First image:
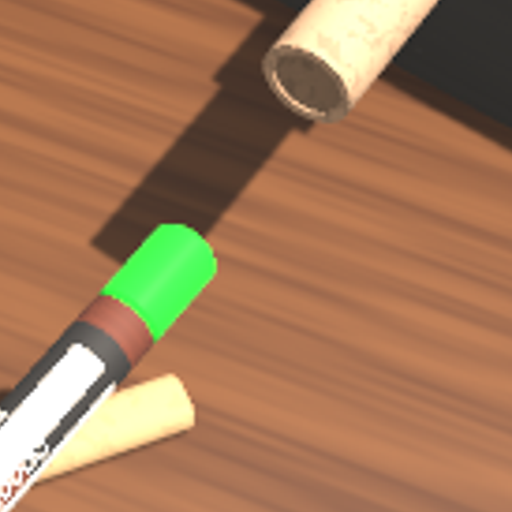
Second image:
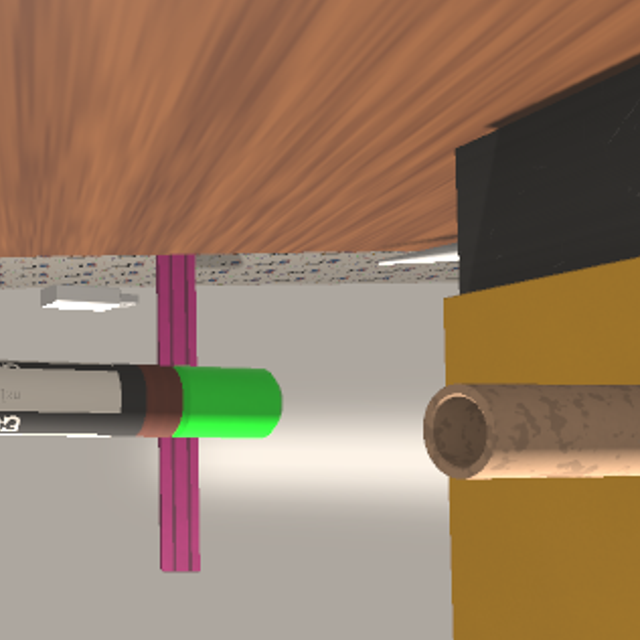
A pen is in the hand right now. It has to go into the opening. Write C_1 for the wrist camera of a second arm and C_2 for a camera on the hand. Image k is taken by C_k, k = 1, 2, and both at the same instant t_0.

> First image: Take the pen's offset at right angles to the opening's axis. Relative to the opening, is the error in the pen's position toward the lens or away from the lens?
Away from the lens
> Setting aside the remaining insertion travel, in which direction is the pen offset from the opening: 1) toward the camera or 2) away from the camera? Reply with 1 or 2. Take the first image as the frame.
2
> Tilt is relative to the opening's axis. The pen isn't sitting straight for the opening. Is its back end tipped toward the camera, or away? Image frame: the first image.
Away
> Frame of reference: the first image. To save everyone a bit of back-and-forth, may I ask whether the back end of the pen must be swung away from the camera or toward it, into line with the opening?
Toward
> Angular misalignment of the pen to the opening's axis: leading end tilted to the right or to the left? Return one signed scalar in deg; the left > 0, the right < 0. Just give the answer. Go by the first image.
-1.9
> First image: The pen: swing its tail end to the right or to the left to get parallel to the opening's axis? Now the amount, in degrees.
right, 1.9°
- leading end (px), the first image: (190, 246)
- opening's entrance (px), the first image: (306, 84)
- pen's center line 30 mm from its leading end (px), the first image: (38, 417)
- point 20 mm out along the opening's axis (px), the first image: (219, 190)
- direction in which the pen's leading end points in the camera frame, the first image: [0.63, -0.66, 0.41]
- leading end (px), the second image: (267, 403)
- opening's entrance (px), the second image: (457, 431)
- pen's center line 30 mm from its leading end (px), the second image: (40, 398)
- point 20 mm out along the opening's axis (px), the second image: (318, 432)
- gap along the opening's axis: 27 mm
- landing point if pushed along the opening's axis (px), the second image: (452, 403)
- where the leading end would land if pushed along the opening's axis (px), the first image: (306, 104)
